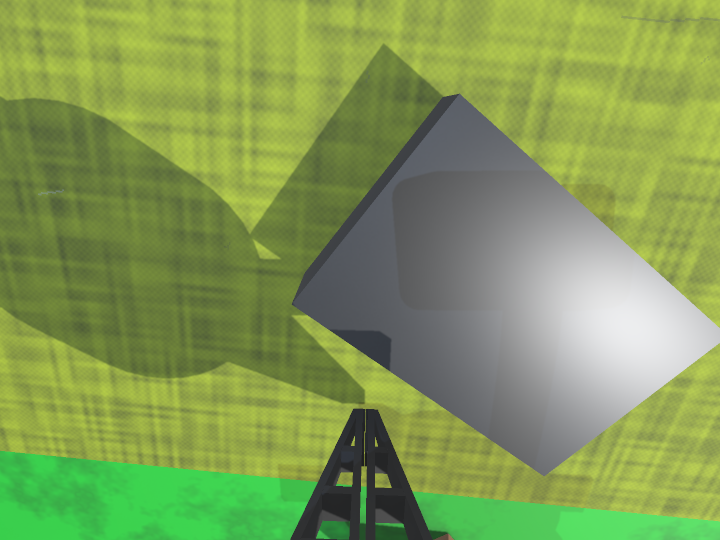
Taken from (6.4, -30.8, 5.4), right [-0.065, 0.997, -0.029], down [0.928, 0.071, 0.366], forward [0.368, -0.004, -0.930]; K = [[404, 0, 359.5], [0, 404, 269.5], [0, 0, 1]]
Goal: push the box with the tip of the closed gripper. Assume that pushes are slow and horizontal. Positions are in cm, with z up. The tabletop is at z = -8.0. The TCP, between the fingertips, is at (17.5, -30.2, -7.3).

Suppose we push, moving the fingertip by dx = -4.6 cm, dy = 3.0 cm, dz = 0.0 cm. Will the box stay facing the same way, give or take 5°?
Yes
